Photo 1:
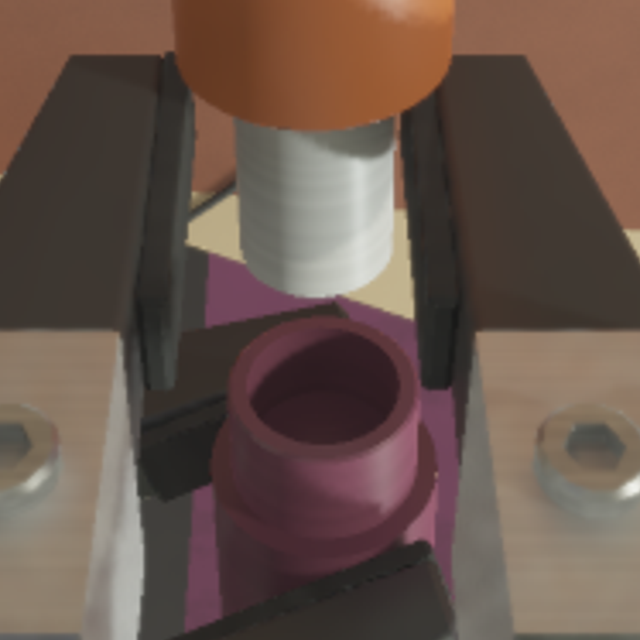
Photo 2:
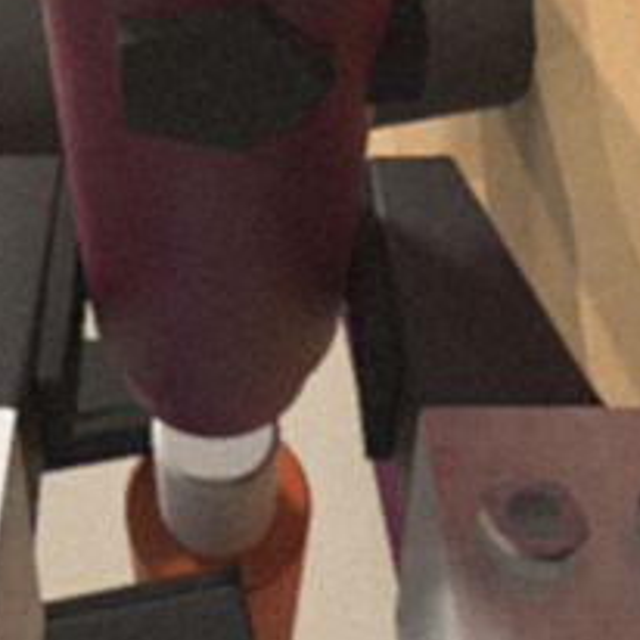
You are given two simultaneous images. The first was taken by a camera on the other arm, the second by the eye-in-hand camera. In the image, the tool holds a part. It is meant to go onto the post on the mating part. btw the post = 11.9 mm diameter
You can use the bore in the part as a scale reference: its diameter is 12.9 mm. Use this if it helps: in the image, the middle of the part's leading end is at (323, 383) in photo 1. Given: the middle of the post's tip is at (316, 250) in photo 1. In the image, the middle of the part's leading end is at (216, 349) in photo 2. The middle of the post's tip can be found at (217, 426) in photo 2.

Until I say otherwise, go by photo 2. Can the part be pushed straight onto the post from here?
Yes. It's lined up and straight, so slide it straight on.

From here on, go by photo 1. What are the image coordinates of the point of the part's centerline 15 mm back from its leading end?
(324, 502)

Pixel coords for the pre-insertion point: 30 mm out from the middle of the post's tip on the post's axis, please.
(320, 505)

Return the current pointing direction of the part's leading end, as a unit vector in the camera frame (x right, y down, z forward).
[-0.02, -0.86, -0.52]

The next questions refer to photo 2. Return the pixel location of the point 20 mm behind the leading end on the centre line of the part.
(216, 222)

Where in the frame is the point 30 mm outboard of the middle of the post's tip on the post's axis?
(215, 261)

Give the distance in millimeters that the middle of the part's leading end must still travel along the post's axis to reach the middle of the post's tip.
14.8 mm

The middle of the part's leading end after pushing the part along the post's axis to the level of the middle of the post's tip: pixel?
(217, 422)

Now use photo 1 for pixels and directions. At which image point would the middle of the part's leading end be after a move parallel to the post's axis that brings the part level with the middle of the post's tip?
(321, 250)
